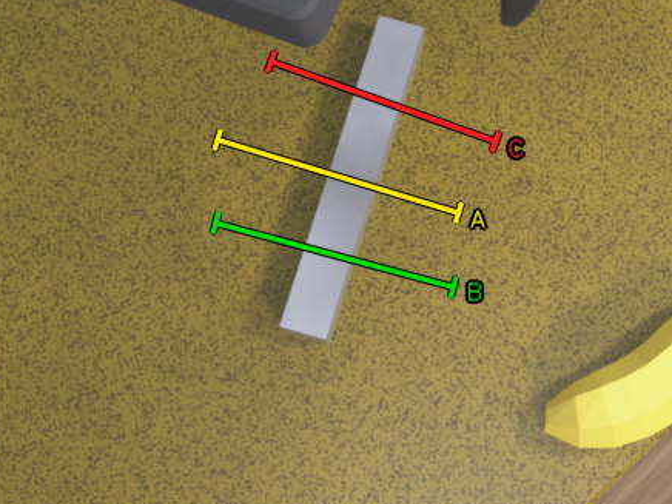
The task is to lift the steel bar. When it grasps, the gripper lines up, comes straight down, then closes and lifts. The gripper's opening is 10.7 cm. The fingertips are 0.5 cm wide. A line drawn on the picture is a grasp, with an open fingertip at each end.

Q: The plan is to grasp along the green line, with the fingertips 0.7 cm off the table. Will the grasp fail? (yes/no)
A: no
